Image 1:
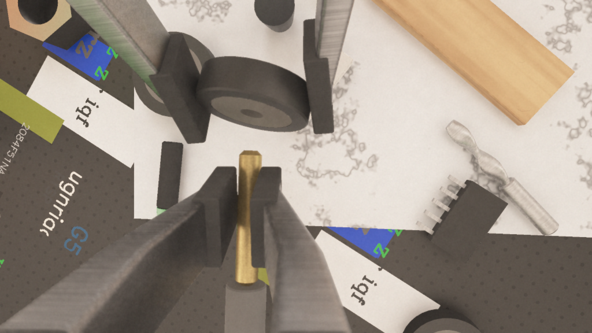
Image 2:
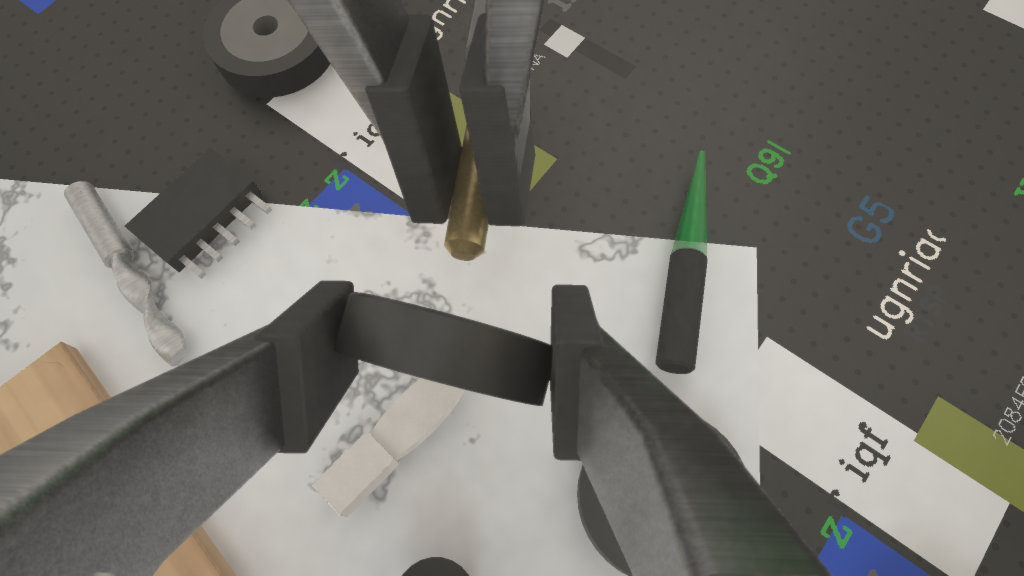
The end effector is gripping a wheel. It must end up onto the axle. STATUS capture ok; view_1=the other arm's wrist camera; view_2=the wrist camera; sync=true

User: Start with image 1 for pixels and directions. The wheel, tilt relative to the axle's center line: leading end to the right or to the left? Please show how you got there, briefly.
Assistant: Leading end at (251, 113)
10 mm back along its center line: (256, 91)
If it were straight, that would be at (252, 90)
The difference has a component of 4.4 px to the right
At about 2.35 px/mm, that's 4.4 / 2.35 = 1.9 mm
Its rear end leans asin(1.9 / 10) = 11° that way, so its leading end points to the left
Answer: Left
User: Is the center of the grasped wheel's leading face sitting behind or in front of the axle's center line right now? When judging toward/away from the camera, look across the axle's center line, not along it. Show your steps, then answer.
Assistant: Image 1: leading end at (251, 113), axle at (250, 150)
Image 2: leading end at (455, 320), axle at (462, 255)
Let g be the gap along the axis, d the offset away from image 1's camera, and s the offset to the right in image 1
s ≈ -0.1 mm
In image 1 it looks 15.7 mm out along the axis: 1.0 g = 15.7
In image 2 it looks 0.8 mm across the axis (right is positive): 0.38 d - 0.92 s = 0.8
Solving: g = 15.7 mm, d = 1.9 mm
Answer: Behind
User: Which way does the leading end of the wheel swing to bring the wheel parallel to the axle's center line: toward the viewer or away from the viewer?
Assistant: Away
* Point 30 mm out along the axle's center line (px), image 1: (253, 79)
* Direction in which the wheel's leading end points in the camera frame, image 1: [-0.20, 0.96, -0.18]
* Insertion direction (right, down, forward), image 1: [-0.04, 1.00, 0.04]
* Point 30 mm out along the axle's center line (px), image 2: (441, 378)
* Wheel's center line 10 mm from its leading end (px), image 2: (443, 362)
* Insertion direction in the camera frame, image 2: [0.13, -0.93, 0.35]
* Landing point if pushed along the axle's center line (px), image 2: (465, 259)
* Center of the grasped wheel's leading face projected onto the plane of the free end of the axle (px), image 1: (250, 150)
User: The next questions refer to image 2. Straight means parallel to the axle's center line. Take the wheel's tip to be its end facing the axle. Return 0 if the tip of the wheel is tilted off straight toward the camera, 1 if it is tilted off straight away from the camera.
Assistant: 0
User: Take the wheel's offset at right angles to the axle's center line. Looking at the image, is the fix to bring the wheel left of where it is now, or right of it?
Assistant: The fix is to bring it left.
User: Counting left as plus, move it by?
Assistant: 0.8 mm
